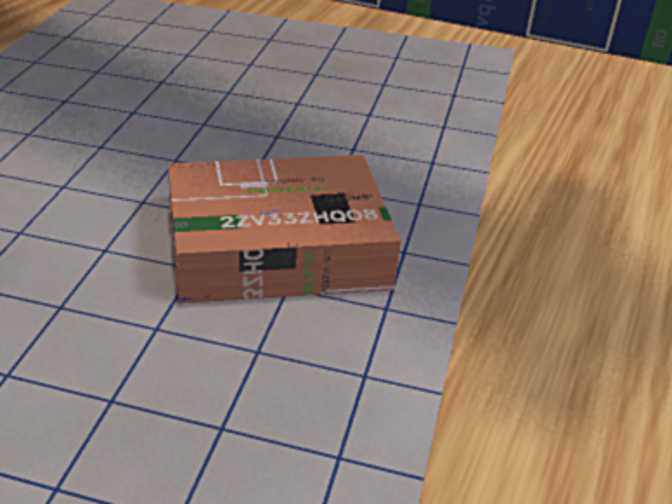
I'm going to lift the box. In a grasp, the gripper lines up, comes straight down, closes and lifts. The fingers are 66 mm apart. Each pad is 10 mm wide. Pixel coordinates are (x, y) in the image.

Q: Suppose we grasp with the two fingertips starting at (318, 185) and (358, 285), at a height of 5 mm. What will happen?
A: It's held firmly, and lifts cleanly.
